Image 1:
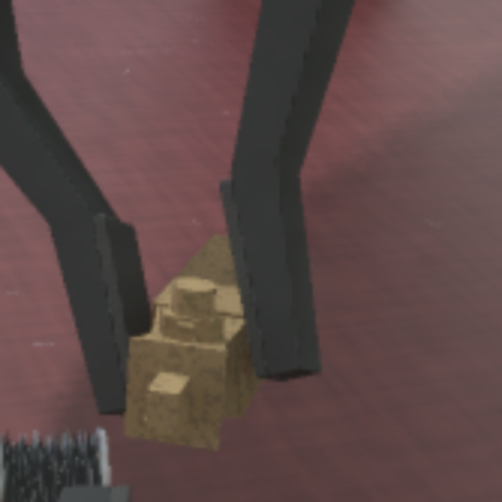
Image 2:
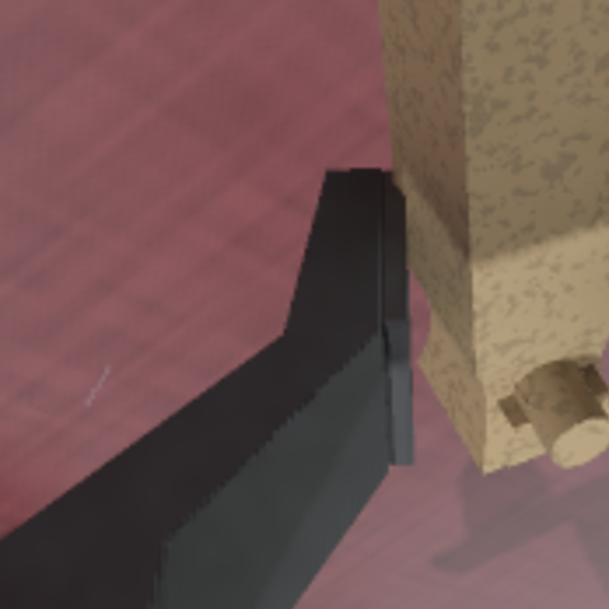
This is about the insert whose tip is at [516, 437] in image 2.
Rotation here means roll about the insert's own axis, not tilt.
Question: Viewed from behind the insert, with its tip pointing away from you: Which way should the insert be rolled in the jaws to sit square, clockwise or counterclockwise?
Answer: clockwise

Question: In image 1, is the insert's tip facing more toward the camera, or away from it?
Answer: toward
